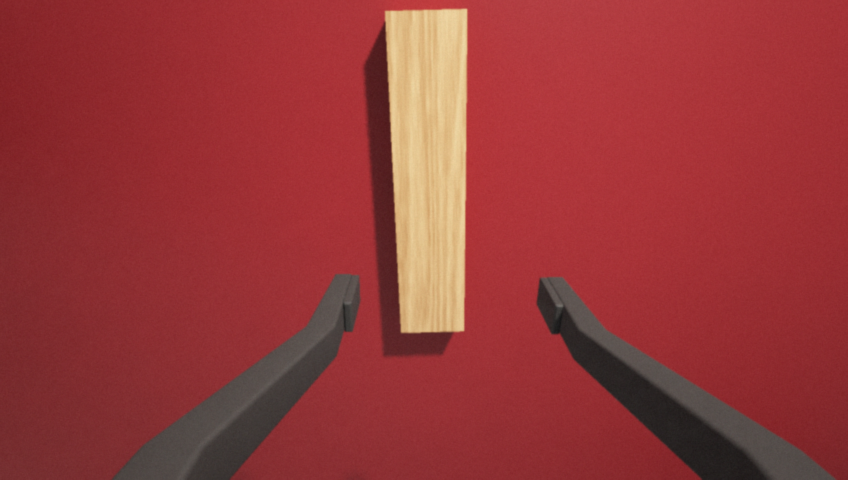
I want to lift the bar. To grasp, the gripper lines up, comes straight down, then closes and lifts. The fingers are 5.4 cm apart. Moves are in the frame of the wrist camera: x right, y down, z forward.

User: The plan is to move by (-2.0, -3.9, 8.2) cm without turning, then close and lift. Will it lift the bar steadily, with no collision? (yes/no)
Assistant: no

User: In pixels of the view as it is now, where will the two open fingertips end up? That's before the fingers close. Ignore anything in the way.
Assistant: (343, 189) and (454, 191)

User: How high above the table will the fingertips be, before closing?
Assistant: 1.0 cm
